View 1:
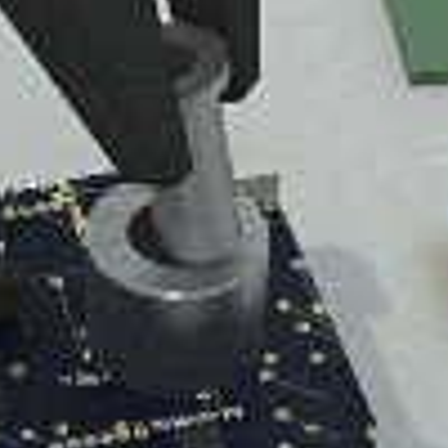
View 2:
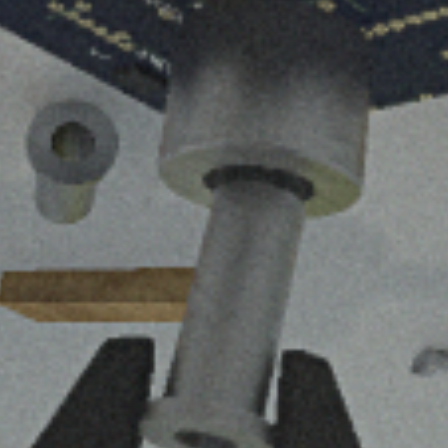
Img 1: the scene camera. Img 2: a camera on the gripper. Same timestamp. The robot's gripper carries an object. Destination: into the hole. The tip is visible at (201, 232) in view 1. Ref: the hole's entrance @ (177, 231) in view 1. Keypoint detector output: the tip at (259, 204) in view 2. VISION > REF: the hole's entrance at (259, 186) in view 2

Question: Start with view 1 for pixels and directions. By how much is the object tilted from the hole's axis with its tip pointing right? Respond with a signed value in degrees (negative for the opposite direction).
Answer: 10
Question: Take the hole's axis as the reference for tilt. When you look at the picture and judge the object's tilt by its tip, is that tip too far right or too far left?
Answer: The tip is too far right.
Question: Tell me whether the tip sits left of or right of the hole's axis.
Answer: Right
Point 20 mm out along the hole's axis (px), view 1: (181, 104)
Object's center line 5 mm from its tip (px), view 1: (195, 202)
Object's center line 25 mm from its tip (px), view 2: (209, 422)
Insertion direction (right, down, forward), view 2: [0.09, -0.92, 0.39]
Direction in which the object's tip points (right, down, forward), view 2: [0.17, -0.84, 0.52]
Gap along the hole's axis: 1 mm
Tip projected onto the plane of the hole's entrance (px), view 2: (261, 195)
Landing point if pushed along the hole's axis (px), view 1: (200, 238)
